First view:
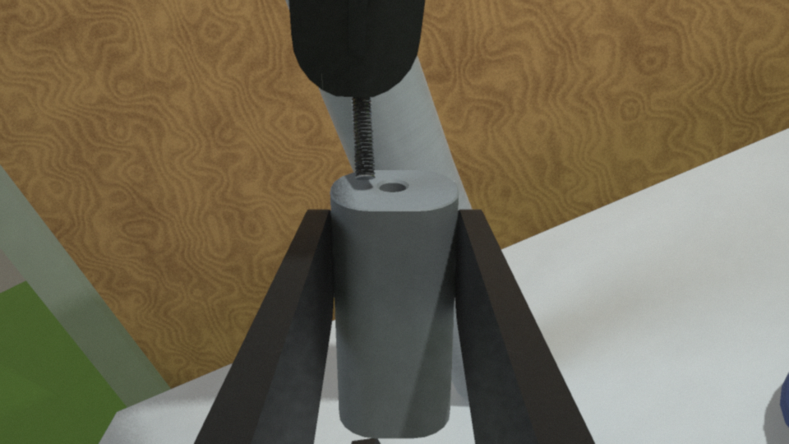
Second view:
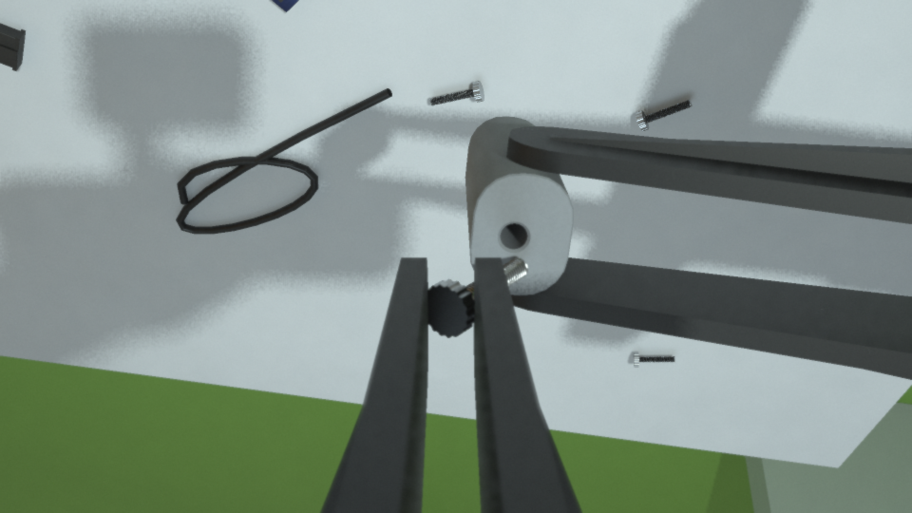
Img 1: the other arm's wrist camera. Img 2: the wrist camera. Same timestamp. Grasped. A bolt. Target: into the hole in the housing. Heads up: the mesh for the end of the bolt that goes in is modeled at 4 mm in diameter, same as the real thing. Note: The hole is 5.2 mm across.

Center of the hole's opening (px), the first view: (392, 185)
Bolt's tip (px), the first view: (365, 178)
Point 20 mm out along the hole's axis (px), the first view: (392, 84)
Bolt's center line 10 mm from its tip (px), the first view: (362, 127)
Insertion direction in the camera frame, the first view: [0.00, 0.90, 0.44]
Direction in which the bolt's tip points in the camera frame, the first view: [0.05, 0.99, -0.14]
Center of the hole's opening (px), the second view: (514, 237)
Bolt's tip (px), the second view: (519, 267)
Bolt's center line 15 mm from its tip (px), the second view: (476, 292)
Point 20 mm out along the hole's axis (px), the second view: (522, 275)
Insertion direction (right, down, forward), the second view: [-0.01, -0.35, 0.94]
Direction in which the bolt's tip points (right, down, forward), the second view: [0.56, -0.29, 0.78]
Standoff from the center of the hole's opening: 2 mm
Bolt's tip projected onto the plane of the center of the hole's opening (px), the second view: (518, 263)
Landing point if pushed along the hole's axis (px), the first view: (365, 188)

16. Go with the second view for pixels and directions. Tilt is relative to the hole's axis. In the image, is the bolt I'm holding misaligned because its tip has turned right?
Yes

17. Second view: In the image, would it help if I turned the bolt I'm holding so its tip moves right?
No

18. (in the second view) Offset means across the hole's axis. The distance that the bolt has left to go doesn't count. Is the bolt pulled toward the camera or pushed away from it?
pushed

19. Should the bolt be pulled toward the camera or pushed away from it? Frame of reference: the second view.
pulled

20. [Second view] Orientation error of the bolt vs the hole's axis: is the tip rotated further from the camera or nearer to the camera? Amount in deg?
Further, 8°

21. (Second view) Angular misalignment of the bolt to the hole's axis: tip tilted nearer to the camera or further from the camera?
Further
